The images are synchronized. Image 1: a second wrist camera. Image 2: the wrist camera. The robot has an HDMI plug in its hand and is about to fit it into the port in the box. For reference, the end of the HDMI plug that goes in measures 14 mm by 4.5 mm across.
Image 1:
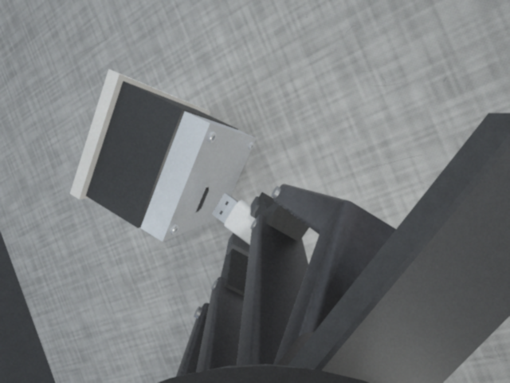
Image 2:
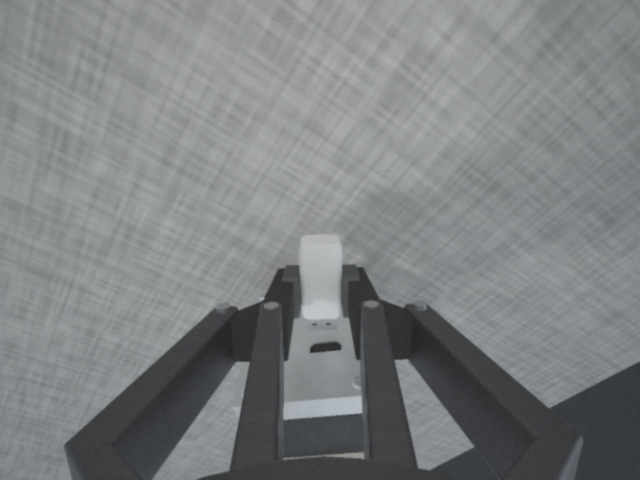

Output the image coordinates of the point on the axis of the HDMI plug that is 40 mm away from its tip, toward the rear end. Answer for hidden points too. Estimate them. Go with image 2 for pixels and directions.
(320, 259)
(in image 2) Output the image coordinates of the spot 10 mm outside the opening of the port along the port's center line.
(322, 333)
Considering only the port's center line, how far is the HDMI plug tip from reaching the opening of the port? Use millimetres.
7 mm
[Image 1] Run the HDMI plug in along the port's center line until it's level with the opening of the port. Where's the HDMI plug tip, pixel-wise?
(208, 197)
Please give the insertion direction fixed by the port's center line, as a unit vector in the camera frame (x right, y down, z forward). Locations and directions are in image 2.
[0.14, 0.80, 0.58]
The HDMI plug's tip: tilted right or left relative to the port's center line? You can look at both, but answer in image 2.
left
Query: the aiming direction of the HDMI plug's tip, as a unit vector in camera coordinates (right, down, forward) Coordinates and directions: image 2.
[0.01, 0.81, 0.59]
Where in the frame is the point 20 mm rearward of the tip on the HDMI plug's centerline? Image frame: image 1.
(248, 224)
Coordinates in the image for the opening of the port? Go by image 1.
(203, 199)
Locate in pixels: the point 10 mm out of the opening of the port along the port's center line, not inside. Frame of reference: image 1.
(218, 208)
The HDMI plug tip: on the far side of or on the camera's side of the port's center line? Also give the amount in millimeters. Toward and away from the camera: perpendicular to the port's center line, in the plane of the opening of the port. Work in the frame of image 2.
far side, 6 mm
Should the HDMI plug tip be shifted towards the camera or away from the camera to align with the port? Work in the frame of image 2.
towards
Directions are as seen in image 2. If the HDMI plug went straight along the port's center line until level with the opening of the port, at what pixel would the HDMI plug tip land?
(323, 336)
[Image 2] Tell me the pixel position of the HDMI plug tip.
(321, 326)
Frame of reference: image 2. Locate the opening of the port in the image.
(325, 347)
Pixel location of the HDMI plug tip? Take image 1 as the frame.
(219, 202)
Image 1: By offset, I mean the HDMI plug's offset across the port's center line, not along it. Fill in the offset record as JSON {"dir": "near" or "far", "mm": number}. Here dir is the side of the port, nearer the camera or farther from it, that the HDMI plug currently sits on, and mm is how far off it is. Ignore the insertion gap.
{"dir": "far", "mm": 6}
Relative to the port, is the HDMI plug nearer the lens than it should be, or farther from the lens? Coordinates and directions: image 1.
Farther
